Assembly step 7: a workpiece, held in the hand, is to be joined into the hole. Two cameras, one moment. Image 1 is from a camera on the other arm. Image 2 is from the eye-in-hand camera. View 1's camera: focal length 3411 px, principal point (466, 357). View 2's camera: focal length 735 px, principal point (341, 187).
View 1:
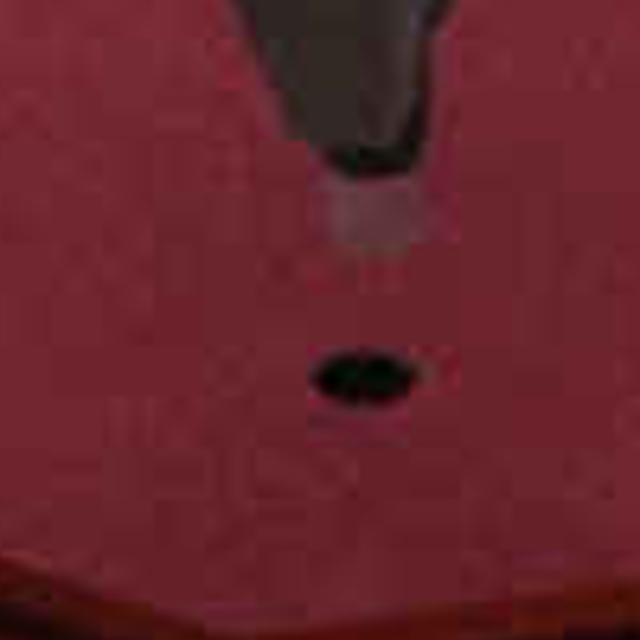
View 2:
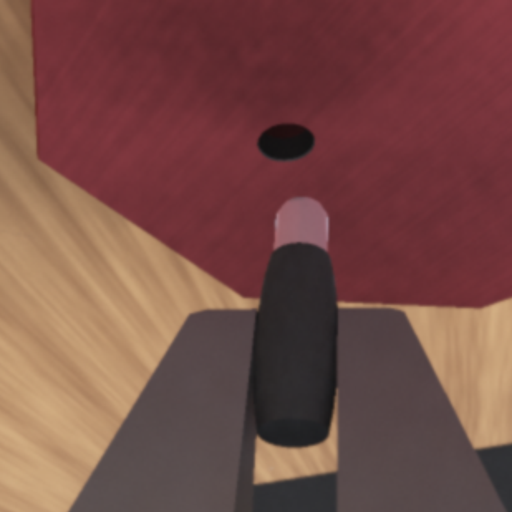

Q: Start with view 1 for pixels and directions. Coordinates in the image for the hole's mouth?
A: (364, 377)
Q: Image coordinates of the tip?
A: (382, 243)
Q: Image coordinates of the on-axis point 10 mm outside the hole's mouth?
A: (365, 256)
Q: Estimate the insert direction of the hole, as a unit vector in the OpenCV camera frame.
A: [-0.02, 0.85, 0.52]
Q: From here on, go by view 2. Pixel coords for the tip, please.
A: (302, 209)
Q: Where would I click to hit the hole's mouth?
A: (286, 143)
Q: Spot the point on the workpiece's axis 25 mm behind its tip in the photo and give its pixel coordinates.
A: (294, 399)
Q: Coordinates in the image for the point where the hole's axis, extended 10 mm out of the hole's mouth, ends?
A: (291, 203)
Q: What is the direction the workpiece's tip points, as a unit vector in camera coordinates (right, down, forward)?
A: [0.00, -0.75, 0.66]
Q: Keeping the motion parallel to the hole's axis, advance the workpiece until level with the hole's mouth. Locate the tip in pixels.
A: (296, 146)
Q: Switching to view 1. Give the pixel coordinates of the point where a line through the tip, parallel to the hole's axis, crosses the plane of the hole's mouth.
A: (380, 370)
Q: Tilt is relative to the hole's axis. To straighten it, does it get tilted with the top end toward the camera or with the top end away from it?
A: Top away
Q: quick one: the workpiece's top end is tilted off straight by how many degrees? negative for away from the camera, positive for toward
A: +5°
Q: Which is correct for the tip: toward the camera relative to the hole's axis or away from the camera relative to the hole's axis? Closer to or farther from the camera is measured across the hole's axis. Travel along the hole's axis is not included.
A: Away
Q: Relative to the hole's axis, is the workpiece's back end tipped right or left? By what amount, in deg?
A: Left, 5°
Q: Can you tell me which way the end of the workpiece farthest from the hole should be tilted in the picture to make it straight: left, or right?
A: Right
